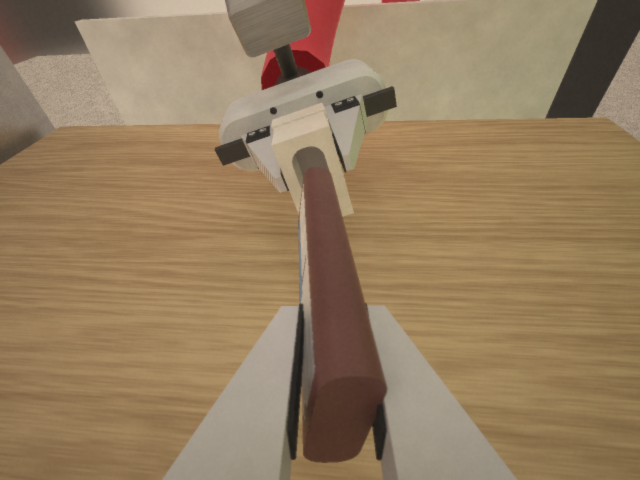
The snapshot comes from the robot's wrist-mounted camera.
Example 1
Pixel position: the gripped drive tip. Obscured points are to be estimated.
x=314, y=201
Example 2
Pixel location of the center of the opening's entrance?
x=315, y=181
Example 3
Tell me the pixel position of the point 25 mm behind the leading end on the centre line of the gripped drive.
x=317, y=229
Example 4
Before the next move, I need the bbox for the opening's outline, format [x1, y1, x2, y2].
[292, 146, 337, 212]
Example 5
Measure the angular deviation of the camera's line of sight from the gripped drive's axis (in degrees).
27
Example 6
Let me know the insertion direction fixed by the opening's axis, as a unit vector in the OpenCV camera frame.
[-0.08, -0.54, 0.84]
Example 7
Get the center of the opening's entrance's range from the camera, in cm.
16.5 cm
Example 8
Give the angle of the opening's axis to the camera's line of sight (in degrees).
22
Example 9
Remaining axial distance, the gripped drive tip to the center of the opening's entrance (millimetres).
22.1 mm
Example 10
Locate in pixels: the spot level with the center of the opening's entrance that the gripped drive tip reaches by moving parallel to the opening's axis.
x=311, y=182
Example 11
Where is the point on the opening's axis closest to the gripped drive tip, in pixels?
x=318, y=200
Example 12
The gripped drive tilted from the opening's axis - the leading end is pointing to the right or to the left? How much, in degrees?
1° right
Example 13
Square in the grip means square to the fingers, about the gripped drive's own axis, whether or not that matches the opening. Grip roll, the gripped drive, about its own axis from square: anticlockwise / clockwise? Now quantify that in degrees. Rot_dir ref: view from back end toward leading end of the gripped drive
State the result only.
9° clockwise
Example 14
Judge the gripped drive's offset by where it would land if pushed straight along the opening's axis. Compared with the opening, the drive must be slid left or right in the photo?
Right
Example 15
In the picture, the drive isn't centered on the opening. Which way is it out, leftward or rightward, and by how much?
Leftward, 2.1 mm
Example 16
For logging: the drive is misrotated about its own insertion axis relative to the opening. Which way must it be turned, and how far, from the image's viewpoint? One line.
counterclockwise 25 degrees
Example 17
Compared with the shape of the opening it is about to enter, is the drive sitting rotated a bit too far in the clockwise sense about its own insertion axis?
Yes
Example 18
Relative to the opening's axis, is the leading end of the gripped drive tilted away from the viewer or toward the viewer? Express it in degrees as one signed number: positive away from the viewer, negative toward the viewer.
-1
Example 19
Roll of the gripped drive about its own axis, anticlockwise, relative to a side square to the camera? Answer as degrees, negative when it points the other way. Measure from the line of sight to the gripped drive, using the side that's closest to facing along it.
-14
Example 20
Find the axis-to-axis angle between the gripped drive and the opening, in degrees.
1
